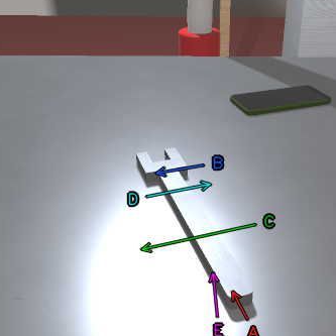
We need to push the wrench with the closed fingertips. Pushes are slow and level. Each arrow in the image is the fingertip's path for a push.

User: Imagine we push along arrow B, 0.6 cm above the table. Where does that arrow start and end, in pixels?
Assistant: From (203, 165) to (156, 173)

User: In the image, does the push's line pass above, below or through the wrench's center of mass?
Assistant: Above it

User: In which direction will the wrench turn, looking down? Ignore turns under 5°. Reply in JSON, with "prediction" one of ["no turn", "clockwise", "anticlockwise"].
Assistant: {"prediction": "anticlockwise"}
